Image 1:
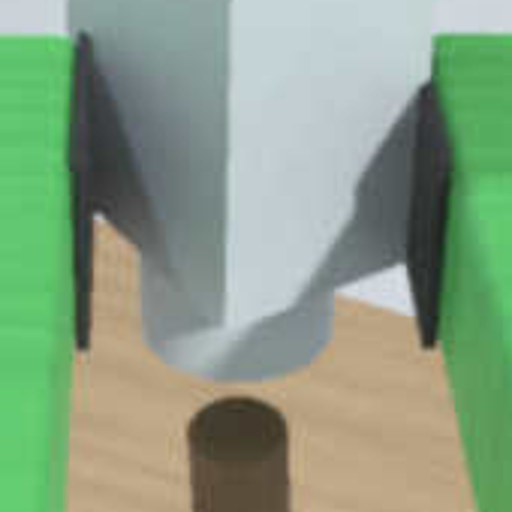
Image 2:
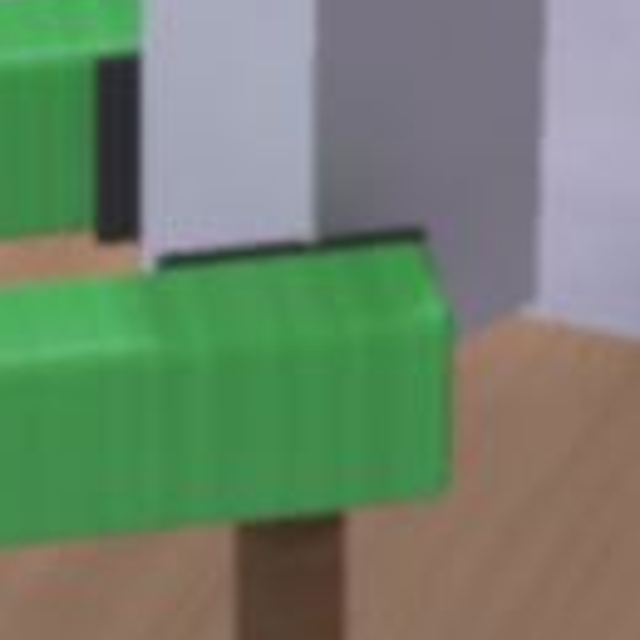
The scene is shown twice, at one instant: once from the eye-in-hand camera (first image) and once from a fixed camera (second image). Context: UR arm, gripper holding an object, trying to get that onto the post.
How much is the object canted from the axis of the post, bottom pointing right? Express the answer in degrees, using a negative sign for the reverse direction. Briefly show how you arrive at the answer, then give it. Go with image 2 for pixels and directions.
Bottom at [339, 420]
30 mm back along its center line: [344, 72]
If it were straight, that would be at [340, 59]
The difference has a component of 4.0 px right
At about 14.37 px/mm, that's 4.0 / 14.37 = 0.3 mm
Its tail end leans asin(0.3 / 30) = 1° that way, so its bottom points left
Final answer: -1

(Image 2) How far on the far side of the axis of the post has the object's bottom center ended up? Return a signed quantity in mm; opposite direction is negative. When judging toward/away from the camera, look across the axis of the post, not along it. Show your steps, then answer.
Image 2: bottom at [339, 420], post at [289, 505]
Image 1: bottom at [236, 324], post at [237, 421]
Let g be the gap along the axis, d the offset away from image 2's camera, and s the offset to the right in image 2
s ≈ 3.6 mm
In image 2 it looks 6.0 mm out along the axis: 0.83 g + 0.56 d = 6.0
In image 1 it looks 0.3 mm across the axis (right is positive): -0.98 d + 0.19 s = 0.3
Solving: g = 7.0 mm, d = 0.4 mm
Final answer: +0.4

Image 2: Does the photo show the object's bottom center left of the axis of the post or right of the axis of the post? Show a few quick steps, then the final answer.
Bottom at [339, 420], post at [289, 505]
Gap along the axis ≈ 7.0 mm
Pushed straight on, it lands at [339, 502]
Its miss has a component of 49.5 px right
Scale that way ≈ 13.91 px/mm
Offset = 49.5 / 13.91 = 3.6 mm
Final answer: right

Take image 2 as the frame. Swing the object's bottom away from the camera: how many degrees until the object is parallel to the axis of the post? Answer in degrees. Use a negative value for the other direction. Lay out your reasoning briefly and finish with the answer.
If it were straight, the object would be seen about 57° from end-on
It's seen about 53° from end-on
Its tail end leans 57 - 53 = 4° toward the camera, so its bottom points away from the camera
Final answer: -4
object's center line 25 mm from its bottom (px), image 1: [242, 51]
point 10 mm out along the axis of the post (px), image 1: [232, 321]
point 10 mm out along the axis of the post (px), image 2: [289, 388]
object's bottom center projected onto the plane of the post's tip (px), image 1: [239, 393]
